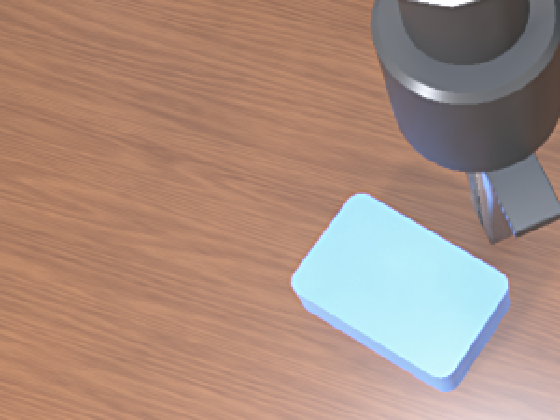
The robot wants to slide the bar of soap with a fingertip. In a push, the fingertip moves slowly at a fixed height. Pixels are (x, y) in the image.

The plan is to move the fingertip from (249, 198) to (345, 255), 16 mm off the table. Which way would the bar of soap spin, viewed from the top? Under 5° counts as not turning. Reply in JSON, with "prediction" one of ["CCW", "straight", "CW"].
{"prediction": "straight"}
